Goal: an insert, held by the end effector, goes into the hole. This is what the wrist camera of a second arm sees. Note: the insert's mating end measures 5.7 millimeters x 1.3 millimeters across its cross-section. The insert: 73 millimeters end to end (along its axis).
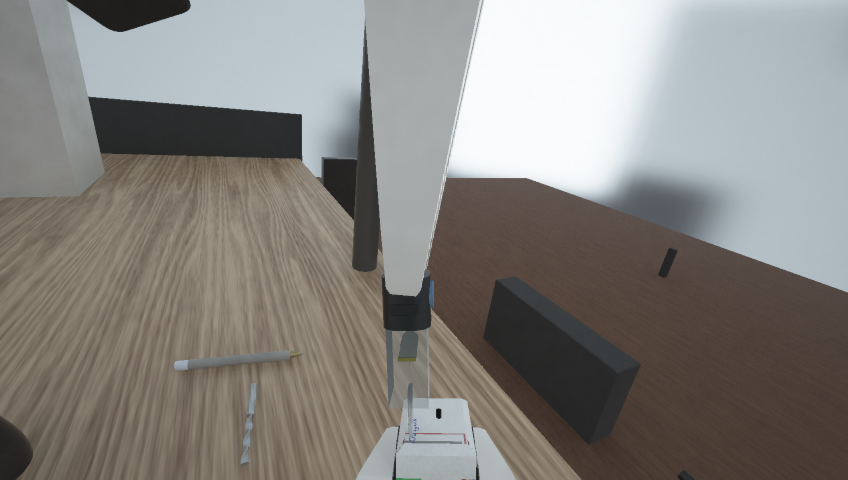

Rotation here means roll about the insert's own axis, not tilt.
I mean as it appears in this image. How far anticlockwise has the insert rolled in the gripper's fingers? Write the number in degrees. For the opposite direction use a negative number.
-1
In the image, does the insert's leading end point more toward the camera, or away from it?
away
